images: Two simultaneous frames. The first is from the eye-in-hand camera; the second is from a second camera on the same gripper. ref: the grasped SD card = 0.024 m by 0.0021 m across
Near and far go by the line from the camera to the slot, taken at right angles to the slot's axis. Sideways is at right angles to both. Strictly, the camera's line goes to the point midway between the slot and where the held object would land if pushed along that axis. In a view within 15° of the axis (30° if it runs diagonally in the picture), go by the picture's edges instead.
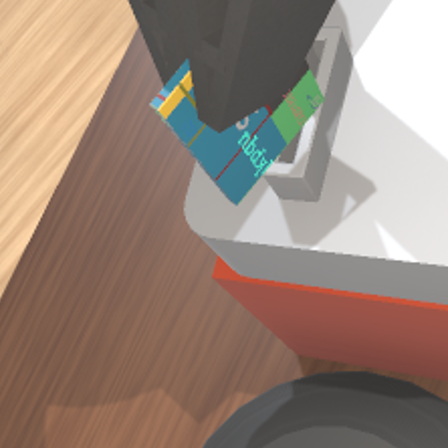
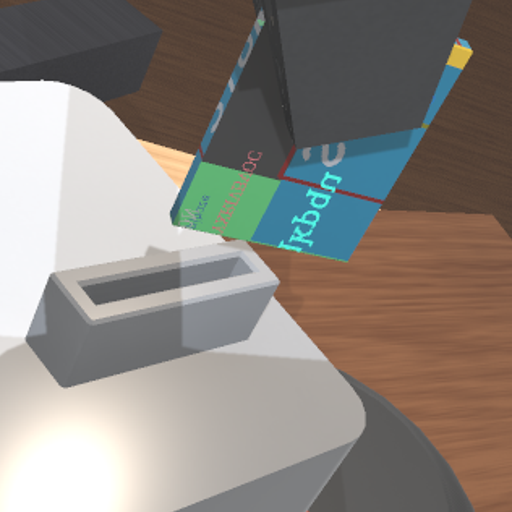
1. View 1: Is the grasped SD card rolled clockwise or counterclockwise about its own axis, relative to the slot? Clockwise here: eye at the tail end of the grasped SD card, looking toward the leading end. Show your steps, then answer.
Across its leading end, its midline runs from (233, 203) to (320, 97)
Matched to the slot, that would run from (259, 213) to (293, 89)
So it's rolled about 27° clockwise
So: clockwise
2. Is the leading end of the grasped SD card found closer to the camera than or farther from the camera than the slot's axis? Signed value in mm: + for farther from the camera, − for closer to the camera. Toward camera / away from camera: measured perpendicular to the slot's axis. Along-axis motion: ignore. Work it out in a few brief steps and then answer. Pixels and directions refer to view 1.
View 1: leading end at (276, 150), slot at (300, 99)
View 2: leading end at (260, 239), slot at (174, 276)
Let g be the gap along the axis, d the offset away from view 1's camera, and s the offset to the right in view 1
s ≈ -8.2 mm
In view 1 it looks -5.5 mm out along the axis: 0.59 g + 0.81 d + 0.03 s = -5.5
In view 2 it looks 8.8 mm out along the axis: 0.81 g - 0.59 d - 0.04 s = 8.8
Solving: g = 3.7 mm, d = -9.2 mm
So: -9.2
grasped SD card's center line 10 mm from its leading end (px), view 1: (258, 121)
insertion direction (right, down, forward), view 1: [0.36, 0.26, 0.90]
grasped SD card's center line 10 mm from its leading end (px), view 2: (294, 176)
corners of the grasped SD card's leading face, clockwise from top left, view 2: (168, 214), (342, 252), (346, 263), (171, 226)
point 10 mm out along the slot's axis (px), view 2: (205, 211)
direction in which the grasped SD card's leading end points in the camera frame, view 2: [-0.44, 0.63, 0.64]
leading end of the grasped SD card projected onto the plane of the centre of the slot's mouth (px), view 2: (248, 262)
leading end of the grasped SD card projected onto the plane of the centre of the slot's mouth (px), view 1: (283, 161)
